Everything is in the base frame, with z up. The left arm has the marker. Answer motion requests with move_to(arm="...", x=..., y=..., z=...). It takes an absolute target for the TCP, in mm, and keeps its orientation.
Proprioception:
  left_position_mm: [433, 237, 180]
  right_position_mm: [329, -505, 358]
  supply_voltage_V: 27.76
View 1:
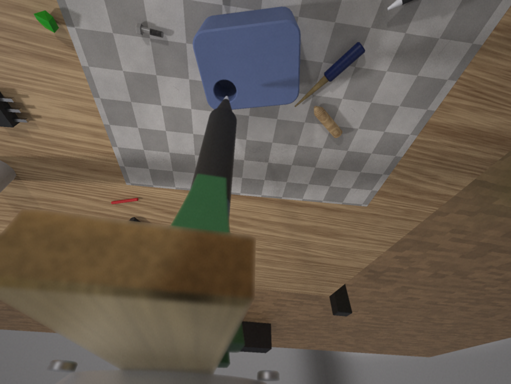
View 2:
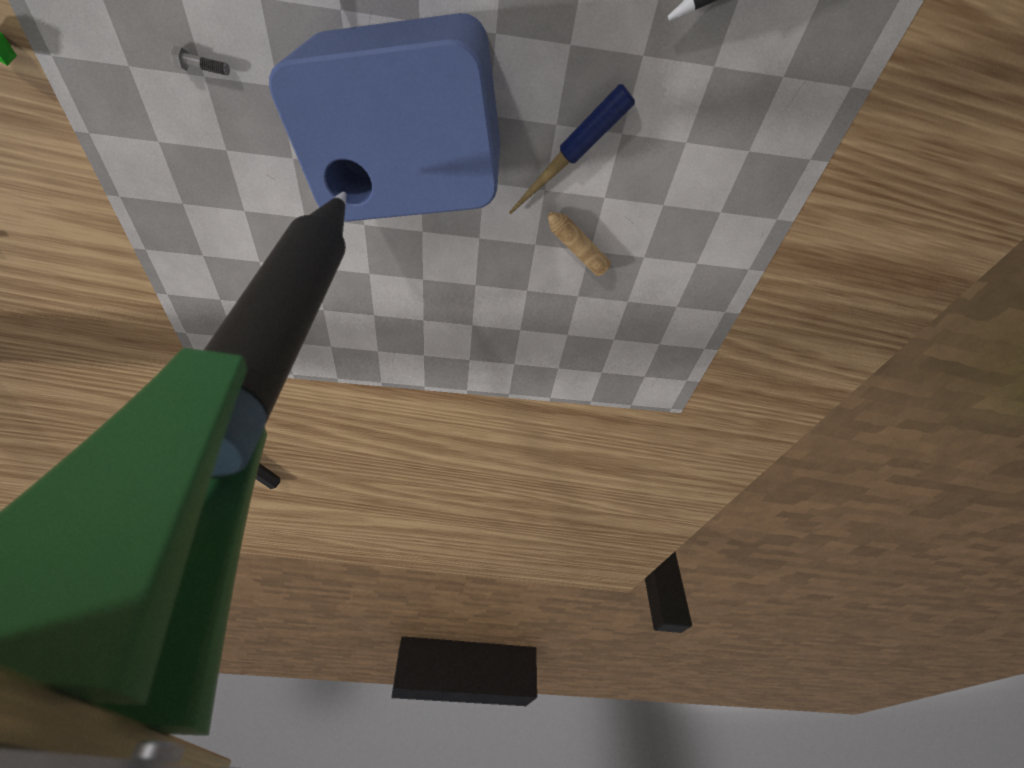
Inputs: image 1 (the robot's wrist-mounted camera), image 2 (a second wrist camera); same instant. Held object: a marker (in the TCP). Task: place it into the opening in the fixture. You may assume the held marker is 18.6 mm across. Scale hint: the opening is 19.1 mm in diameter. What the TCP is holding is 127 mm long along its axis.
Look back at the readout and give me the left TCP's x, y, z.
[433, 237, 180]
